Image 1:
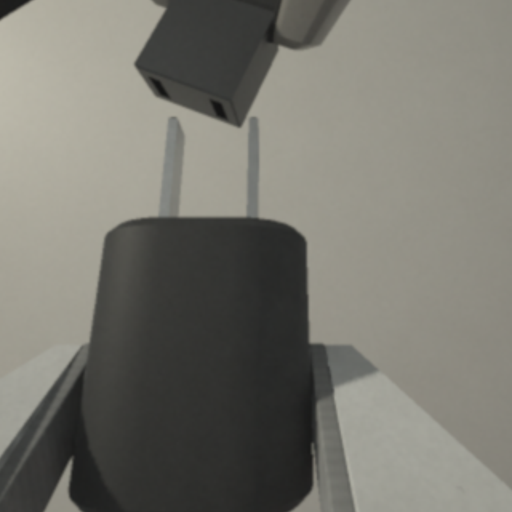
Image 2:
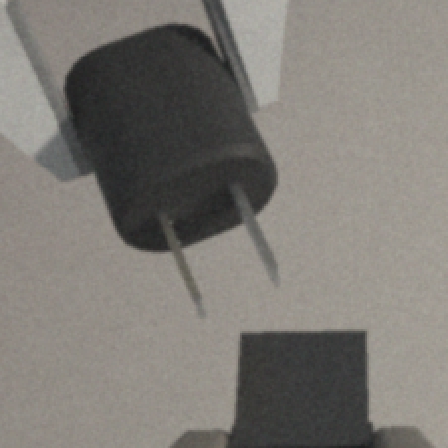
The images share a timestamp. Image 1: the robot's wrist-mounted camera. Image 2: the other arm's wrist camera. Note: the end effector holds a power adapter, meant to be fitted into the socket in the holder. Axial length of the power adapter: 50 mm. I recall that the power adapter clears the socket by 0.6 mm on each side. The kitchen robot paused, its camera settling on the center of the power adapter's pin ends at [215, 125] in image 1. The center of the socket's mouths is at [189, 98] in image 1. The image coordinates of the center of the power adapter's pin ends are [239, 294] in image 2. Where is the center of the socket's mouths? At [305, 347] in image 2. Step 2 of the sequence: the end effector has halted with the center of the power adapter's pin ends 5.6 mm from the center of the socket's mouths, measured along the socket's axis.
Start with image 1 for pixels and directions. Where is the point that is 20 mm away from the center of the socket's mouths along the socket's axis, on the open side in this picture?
[138, 193]

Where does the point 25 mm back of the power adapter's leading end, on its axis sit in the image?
[207, 280]

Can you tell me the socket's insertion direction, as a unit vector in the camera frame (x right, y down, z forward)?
[0.40, -0.88, 0.25]

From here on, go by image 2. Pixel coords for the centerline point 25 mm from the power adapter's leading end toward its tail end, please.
[187, 177]

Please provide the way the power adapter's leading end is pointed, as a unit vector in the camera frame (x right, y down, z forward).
[0.42, 0.79, -0.46]

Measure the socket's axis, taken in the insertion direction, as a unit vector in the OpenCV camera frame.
[0.02, 0.83, -0.56]

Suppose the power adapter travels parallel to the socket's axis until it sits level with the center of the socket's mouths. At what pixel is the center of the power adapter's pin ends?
[237, 325]

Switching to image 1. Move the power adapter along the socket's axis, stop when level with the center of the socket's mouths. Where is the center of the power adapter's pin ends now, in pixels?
[230, 96]

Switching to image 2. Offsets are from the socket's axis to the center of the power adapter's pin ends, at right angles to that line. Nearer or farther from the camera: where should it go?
farther

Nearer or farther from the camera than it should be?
nearer

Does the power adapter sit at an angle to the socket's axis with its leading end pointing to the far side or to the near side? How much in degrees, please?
1° to the far side

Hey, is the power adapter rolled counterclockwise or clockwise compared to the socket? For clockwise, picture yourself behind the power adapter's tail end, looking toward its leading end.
clockwise

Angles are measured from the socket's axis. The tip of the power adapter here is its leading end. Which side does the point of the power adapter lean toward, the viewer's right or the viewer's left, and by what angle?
The viewer's right, 24°

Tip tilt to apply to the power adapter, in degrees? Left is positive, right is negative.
+24°

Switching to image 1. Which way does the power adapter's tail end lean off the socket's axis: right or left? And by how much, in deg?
20° right

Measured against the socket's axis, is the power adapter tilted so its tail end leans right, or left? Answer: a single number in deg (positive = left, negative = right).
-20
